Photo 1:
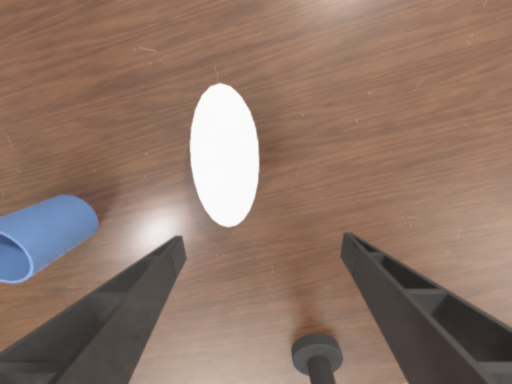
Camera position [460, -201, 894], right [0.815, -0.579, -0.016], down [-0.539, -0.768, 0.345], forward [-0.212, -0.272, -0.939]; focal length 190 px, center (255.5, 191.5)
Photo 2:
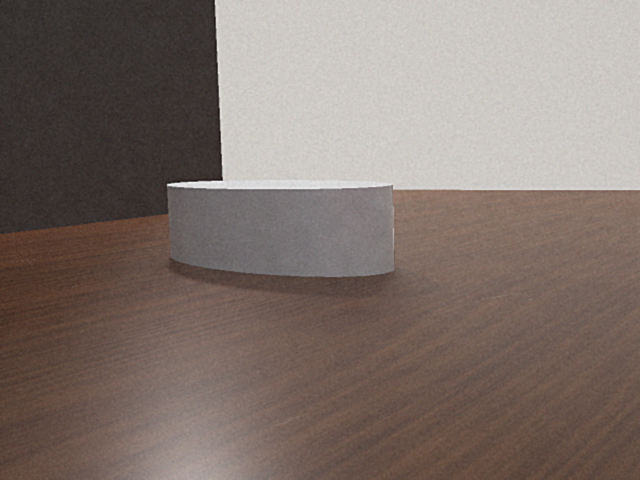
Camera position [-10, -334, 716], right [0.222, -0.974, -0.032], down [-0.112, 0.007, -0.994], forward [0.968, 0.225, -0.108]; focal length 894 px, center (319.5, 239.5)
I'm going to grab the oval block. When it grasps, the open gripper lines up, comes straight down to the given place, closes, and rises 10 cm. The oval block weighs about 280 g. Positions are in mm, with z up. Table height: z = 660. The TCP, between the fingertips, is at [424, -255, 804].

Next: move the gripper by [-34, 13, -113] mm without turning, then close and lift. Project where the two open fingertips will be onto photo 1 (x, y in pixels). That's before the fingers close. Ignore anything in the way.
[191, 192] and [268, 191]

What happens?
It's held firmly, and lifts cleanly.

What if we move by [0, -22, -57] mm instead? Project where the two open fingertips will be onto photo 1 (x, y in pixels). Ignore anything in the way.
[225, 224] and [326, 222]

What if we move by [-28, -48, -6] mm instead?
[205, 307] and [332, 306]

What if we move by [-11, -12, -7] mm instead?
[189, 263] and [330, 260]

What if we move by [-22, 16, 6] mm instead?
[132, 253] and [295, 250]
